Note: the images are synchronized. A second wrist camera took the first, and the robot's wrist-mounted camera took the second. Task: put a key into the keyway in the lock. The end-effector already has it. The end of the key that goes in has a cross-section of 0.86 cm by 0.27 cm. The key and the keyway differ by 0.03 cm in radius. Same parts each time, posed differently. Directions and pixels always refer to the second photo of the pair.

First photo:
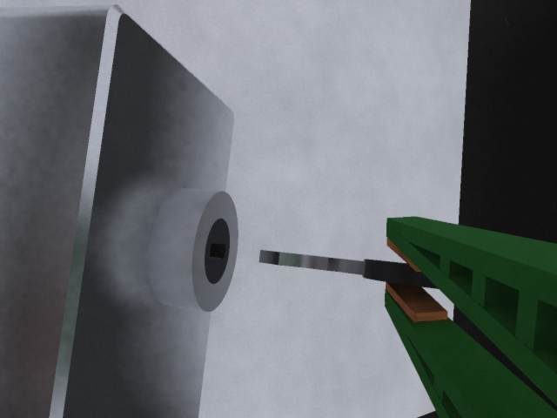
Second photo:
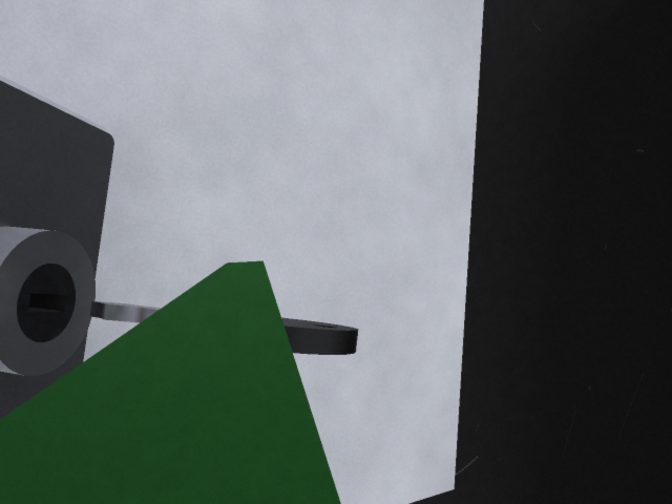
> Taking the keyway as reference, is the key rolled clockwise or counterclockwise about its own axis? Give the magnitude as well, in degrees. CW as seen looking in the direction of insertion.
0.0°
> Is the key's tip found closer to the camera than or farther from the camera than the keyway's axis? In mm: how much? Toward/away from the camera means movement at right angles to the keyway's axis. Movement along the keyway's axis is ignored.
0 mm
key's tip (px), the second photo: (95, 308)
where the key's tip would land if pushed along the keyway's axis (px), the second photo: (48, 302)
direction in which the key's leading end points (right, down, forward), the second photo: [-0.96, -0.09, 0.25]

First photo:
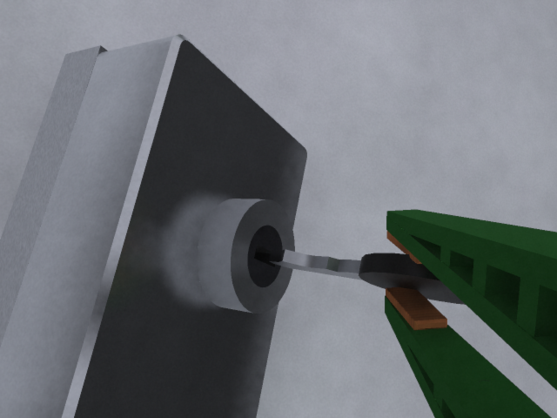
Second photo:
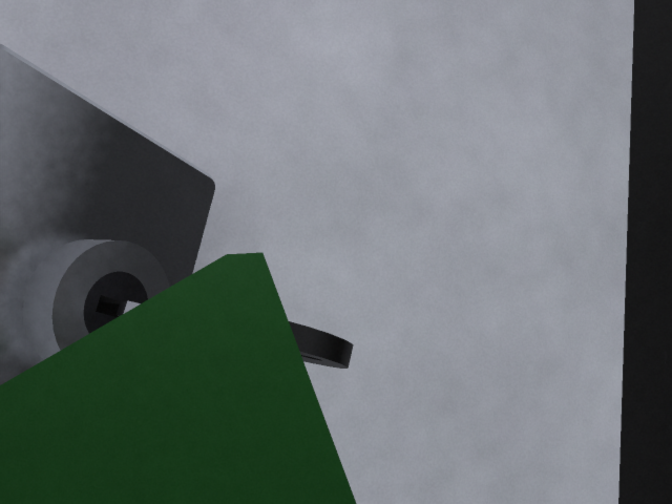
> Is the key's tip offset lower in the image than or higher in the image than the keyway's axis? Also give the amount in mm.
0 mm
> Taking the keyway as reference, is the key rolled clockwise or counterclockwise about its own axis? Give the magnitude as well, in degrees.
clockwise, 0.7°
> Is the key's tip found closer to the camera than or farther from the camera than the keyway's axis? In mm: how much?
0 mm
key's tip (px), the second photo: (123, 309)
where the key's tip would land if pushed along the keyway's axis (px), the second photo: (116, 308)
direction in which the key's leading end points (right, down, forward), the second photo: [-0.87, -0.09, 0.49]

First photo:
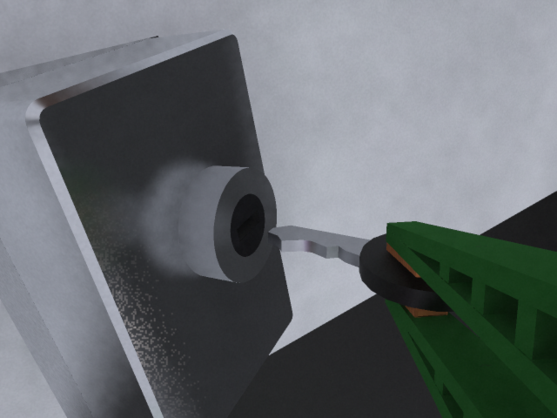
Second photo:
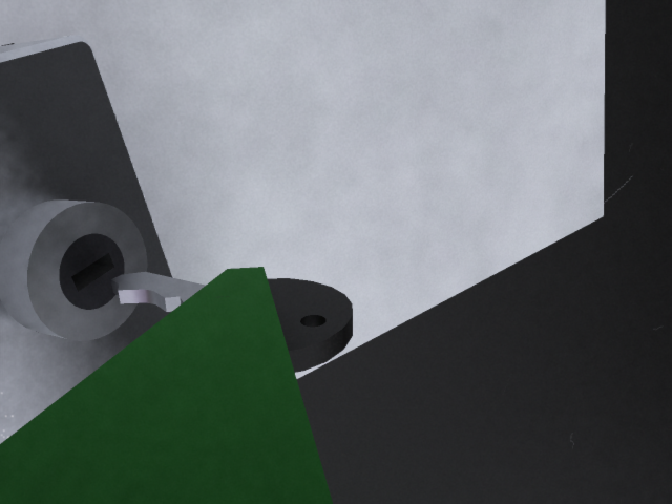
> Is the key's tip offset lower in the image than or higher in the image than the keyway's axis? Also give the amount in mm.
lower, 2 mm
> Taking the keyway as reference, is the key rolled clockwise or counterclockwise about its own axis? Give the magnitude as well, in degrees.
clockwise, 10.2°
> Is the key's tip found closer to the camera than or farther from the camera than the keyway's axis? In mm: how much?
farther, 2 mm
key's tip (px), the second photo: (117, 283)
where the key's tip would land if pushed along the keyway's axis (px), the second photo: (98, 280)
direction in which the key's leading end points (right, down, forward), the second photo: [-0.88, -0.15, 0.45]
